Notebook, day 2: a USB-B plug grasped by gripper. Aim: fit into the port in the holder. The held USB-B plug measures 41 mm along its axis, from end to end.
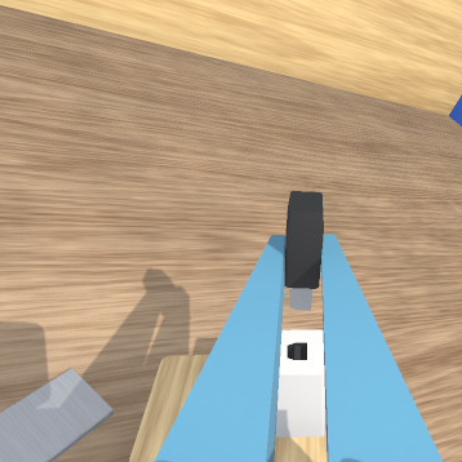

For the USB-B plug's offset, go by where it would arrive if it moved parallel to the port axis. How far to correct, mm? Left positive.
2 mm

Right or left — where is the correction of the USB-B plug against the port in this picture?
Left

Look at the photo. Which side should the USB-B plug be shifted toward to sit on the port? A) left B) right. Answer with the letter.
A

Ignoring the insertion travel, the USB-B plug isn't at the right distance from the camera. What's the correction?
Move it farther from the camera.

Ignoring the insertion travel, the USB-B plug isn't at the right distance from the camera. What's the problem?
It's too close to the camera.

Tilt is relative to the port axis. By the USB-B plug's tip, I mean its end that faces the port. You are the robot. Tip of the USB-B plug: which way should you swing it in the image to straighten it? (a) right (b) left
a

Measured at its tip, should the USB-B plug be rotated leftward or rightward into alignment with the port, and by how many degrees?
Rightward, 4.1°

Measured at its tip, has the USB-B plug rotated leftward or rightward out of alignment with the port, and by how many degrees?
Leftward, 4.1°
